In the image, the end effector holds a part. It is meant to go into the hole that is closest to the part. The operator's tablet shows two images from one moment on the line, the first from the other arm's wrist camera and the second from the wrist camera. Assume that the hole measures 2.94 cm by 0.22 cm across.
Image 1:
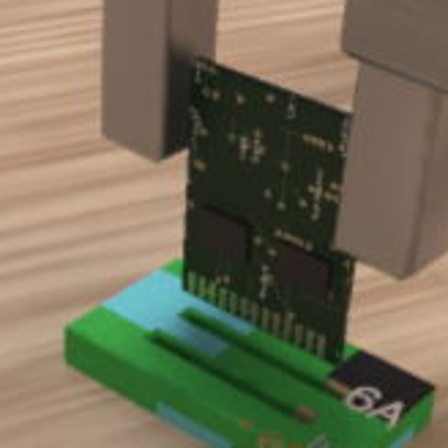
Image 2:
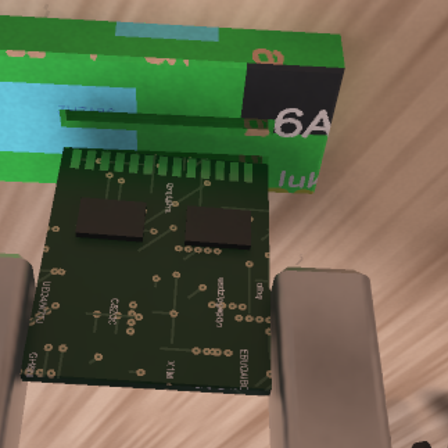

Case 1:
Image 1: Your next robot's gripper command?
Tilt the part's rear end 3° to the near side, pivoting on its leading end. Move the part 0.08 cm right and 0.12 cm to the far side. Then push it straight in.
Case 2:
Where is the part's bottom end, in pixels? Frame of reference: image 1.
(258, 325)
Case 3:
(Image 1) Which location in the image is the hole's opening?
(261, 352)
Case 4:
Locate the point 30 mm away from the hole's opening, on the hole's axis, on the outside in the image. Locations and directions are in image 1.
(279, 173)
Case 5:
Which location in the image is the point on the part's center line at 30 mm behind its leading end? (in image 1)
(276, 134)
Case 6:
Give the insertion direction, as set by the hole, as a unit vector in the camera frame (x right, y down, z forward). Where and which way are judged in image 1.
[-0.05, 0.77, 0.64]
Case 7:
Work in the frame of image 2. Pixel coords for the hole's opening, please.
(168, 123)
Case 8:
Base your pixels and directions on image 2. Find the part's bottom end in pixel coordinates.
(166, 158)
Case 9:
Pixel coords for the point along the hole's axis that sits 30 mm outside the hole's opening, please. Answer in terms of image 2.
(160, 299)
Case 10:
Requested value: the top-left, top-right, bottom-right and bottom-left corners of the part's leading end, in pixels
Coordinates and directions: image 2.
(63, 146), (268, 163), (266, 170), (64, 154)
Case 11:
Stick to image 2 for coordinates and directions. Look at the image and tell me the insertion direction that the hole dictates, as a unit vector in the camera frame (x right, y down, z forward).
[-0.02, -0.81, 0.58]
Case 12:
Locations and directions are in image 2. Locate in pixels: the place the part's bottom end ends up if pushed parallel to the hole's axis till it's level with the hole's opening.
(167, 130)
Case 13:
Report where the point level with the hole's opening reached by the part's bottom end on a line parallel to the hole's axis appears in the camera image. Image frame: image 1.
(255, 356)
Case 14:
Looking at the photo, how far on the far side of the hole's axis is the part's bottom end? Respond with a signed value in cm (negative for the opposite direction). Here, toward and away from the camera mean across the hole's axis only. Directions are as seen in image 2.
+0.14
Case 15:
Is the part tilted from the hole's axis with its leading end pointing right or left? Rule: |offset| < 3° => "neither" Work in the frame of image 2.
neither
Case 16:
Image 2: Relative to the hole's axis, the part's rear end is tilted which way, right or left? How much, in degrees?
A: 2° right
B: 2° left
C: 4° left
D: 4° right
B
